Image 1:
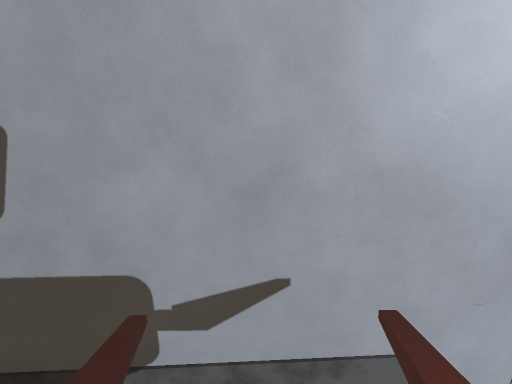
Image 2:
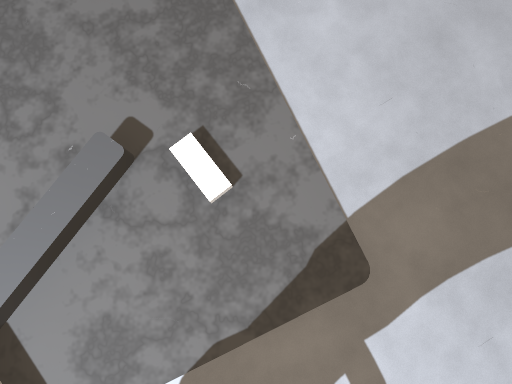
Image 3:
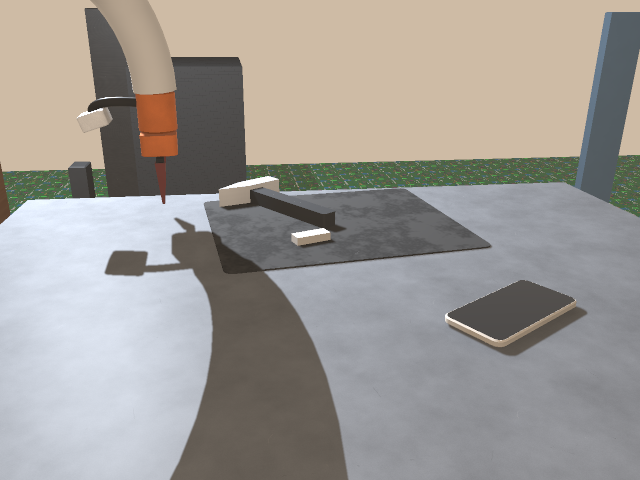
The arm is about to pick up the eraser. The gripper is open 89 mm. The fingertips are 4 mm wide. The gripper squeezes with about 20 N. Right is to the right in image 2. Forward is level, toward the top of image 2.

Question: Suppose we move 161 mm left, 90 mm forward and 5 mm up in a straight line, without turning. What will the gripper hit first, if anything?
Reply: Nothing
